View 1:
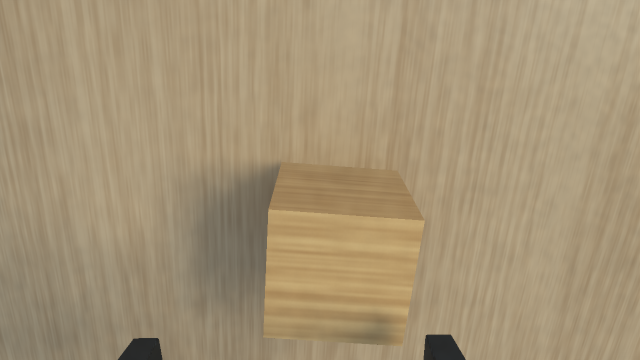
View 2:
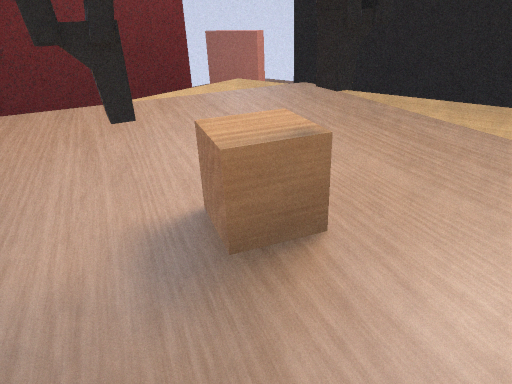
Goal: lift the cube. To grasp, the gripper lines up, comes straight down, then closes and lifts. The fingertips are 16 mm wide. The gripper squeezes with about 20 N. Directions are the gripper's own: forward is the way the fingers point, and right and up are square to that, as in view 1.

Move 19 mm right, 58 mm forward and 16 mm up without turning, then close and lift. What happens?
It's held firmly, and lifts cleanly.
